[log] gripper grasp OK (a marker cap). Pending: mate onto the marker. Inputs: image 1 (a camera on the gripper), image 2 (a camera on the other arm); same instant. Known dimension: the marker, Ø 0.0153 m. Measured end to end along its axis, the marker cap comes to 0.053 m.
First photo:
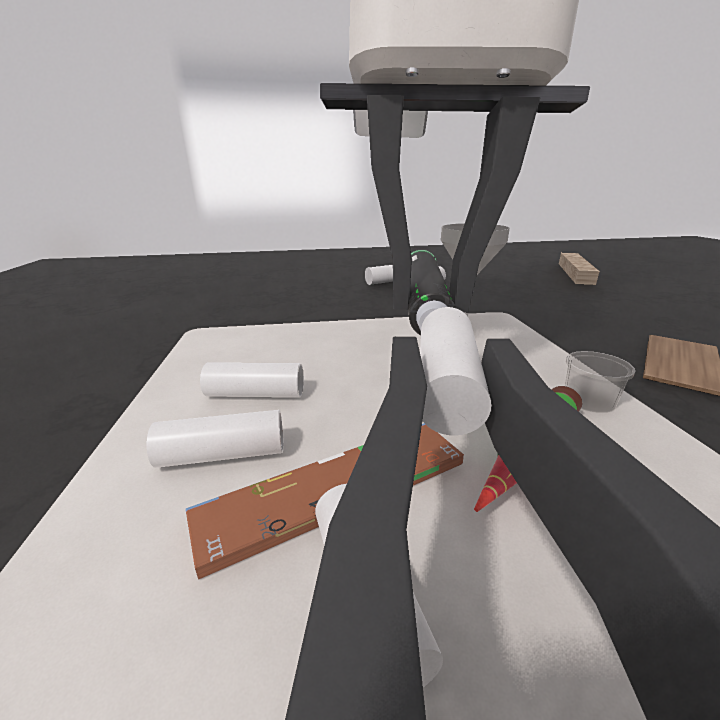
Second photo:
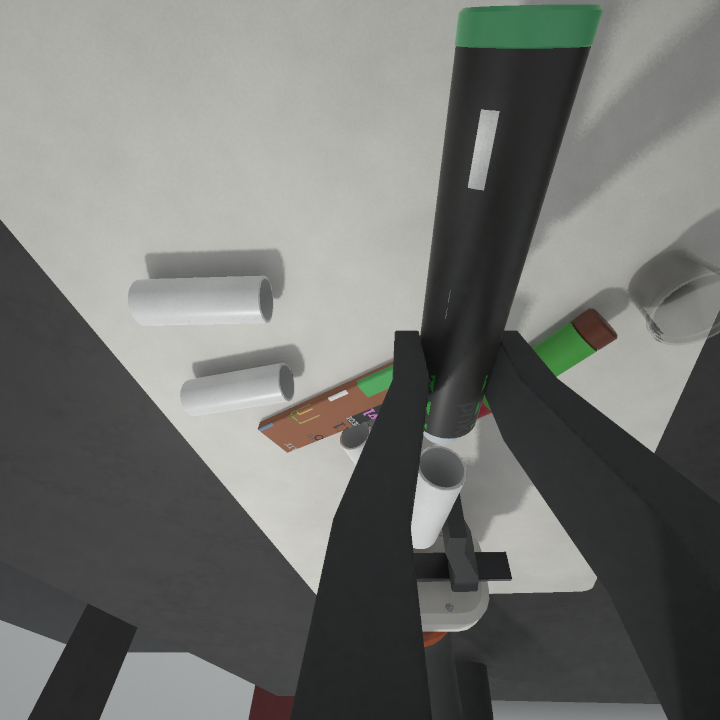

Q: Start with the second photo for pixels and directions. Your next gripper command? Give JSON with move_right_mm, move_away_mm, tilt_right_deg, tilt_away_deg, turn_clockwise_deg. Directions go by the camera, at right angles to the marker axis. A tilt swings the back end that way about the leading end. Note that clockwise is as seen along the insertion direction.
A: {"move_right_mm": -3.5, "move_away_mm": 3.2, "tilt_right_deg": 4, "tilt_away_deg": 1, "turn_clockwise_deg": 0}
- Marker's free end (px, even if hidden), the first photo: [436, 328]
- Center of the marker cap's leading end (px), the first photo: [446, 330]
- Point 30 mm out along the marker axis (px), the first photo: [444, 359]
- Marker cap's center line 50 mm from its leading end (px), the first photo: [452, 400]
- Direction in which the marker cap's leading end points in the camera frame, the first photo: [0.16, -0.45, 0.88]
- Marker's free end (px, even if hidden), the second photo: [438, 437]
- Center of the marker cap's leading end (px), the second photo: [441, 466]
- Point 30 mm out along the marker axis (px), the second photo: [429, 481]
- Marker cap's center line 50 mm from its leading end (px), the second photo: [418, 525]
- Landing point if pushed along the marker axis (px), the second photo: [446, 447]
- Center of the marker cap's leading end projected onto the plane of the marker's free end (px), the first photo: [442, 319]
